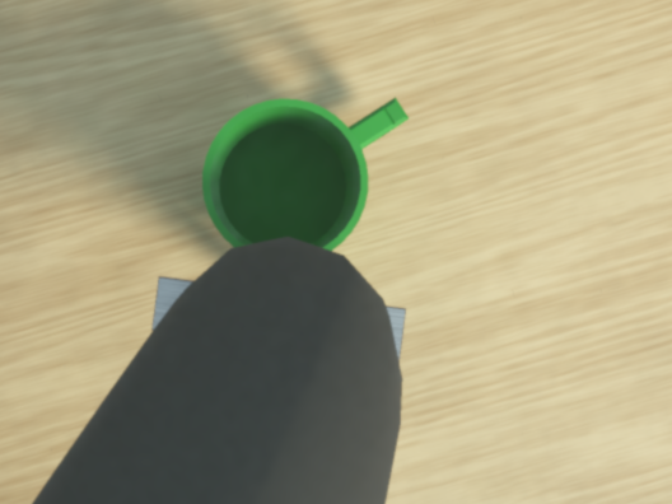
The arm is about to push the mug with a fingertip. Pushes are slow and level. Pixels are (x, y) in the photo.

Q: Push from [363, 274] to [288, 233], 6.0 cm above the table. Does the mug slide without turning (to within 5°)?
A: No

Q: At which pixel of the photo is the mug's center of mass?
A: [293, 178]
